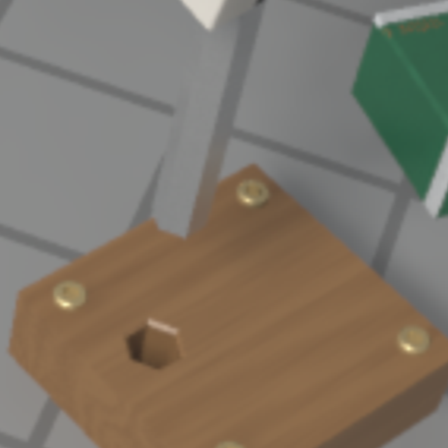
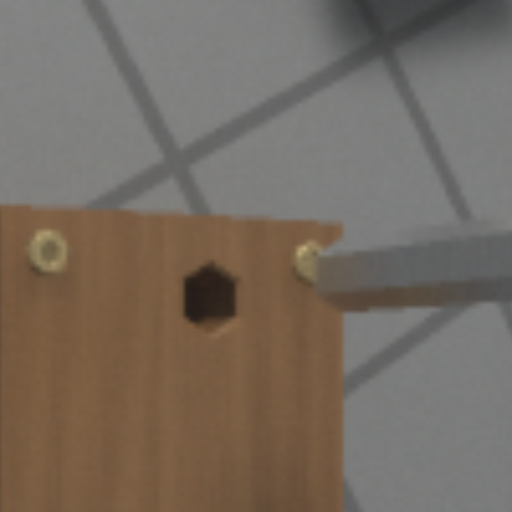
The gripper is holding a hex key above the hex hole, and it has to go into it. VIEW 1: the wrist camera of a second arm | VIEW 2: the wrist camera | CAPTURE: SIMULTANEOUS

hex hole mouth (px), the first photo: [154, 344]
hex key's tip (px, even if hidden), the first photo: [178, 219]
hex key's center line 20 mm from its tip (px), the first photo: [204, 115]
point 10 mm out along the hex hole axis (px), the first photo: [165, 301]
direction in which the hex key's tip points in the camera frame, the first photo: [-0.12, 0.63, 0.77]
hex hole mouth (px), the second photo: [212, 300]
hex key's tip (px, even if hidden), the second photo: [338, 276]
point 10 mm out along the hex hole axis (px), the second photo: [252, 296]
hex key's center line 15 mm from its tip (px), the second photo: [421, 267]
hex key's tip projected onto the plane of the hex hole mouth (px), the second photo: [214, 290]
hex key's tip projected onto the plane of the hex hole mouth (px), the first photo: [146, 346]

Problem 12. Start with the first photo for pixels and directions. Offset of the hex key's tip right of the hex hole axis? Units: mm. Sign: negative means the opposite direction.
-1

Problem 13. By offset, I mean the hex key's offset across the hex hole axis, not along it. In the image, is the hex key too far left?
Yes

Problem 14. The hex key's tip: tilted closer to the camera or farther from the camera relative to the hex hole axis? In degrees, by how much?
0°

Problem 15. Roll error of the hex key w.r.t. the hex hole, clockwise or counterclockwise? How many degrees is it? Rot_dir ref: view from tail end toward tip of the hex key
1° counterclockwise
